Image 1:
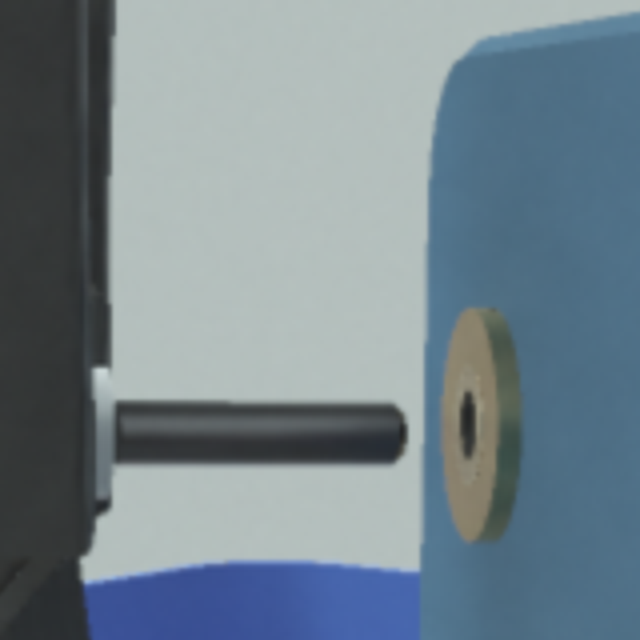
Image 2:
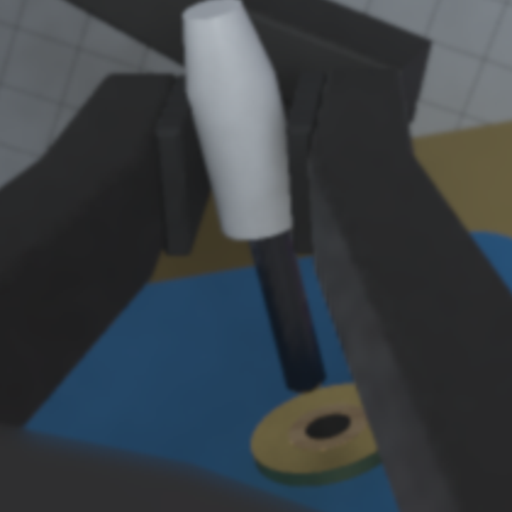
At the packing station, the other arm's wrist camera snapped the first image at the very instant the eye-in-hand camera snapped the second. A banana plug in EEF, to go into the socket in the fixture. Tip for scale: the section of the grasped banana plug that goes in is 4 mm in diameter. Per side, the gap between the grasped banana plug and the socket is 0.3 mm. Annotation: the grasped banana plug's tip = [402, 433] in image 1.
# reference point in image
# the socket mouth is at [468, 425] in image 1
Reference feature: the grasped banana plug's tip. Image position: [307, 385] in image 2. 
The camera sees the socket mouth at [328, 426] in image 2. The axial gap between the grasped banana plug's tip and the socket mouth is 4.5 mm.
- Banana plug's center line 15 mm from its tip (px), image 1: [158, 432]
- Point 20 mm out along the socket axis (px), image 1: [147, 423]
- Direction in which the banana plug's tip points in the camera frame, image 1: [0.91, 0.00, 0.41]
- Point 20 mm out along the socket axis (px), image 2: [282, 242]
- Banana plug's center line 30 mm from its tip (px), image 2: [235, 100]
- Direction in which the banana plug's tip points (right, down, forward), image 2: [0.18, 0.92, 0.35]
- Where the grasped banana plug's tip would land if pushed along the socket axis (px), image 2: [317, 425]
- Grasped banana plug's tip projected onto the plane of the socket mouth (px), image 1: [472, 434]

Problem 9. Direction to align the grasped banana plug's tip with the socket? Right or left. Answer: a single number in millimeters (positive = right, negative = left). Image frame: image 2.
1.0

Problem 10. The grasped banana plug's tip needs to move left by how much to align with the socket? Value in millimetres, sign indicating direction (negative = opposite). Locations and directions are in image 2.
-1.0

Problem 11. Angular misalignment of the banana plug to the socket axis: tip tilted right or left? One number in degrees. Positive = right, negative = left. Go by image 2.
0
